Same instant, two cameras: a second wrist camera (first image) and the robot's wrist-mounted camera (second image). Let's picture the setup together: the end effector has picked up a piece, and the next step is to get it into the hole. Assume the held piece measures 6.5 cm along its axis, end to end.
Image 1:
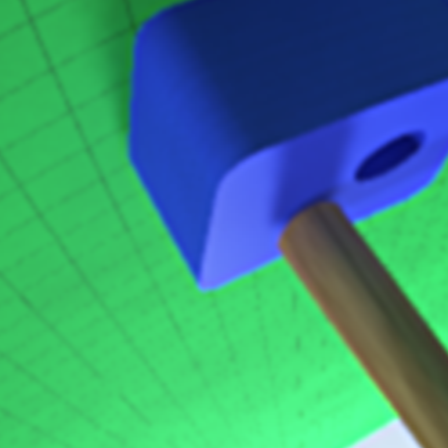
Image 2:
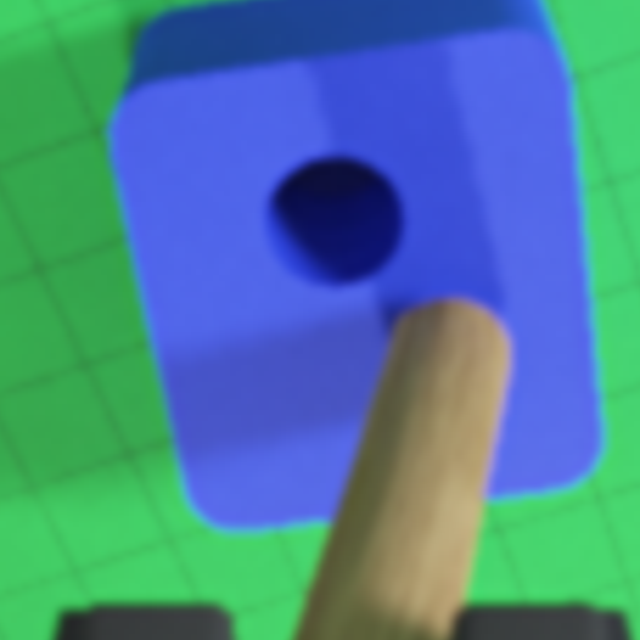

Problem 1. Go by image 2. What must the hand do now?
Swing the piece's rear end 10° to the right, pivoting on its tip. Move the piece 9 mm to the left and 12 mm toward the viewer. Then slide it straight in.
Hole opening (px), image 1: (390, 156)
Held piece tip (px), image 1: (309, 228)
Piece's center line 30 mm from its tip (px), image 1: (434, 398)
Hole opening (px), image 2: (334, 222)
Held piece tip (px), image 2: (449, 354)
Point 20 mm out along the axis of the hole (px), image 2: (335, 321)
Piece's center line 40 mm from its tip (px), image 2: (379, 620)
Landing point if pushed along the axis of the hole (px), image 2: (448, 344)
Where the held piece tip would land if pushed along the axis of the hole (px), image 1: (302, 216)
